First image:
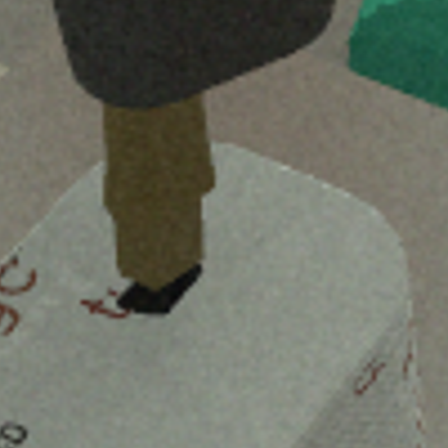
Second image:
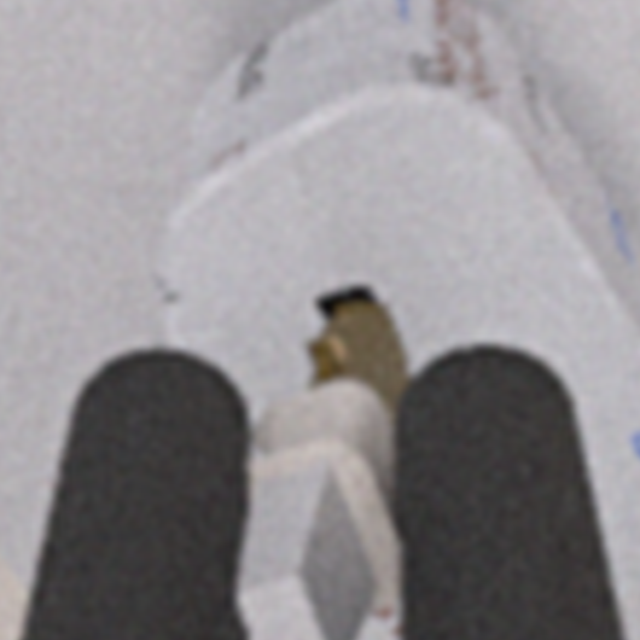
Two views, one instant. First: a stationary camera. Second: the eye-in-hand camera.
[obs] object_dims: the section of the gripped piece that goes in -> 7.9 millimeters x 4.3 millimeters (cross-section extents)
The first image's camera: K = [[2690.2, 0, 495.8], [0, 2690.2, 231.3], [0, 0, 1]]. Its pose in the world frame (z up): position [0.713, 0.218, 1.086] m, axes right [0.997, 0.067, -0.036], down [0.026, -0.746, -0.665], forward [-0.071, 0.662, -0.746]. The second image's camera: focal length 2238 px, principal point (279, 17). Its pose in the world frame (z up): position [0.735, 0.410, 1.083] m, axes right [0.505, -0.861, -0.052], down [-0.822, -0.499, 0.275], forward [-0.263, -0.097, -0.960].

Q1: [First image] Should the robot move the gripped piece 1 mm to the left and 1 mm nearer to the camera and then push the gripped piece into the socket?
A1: Not yet. That move goes the wrong way. Tilt the gripped piece's back end 4.9 degrees to the left and 6.1 degrees nearer to the camera, pivoting on its tip. Twist it 11.2 degrees anticlockwise, as seen from its back end. Move the gripped piece 1 mm to the left and 1 mm further from the camera. Then guide it straight in.
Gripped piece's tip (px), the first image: (165, 263)
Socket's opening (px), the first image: (162, 283)
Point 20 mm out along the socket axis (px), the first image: (132, 128)
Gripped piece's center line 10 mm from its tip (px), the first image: (159, 176)
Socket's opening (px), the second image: (361, 325)
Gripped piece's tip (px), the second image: (375, 340)
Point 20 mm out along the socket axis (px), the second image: (357, 430)
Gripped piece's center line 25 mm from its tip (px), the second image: (344, 445)
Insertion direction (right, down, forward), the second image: [0.05, -0.28, 0.96]
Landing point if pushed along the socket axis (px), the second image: (376, 322)
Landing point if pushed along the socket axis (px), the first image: (171, 291)
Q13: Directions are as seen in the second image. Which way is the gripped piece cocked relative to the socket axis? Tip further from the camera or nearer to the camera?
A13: Further
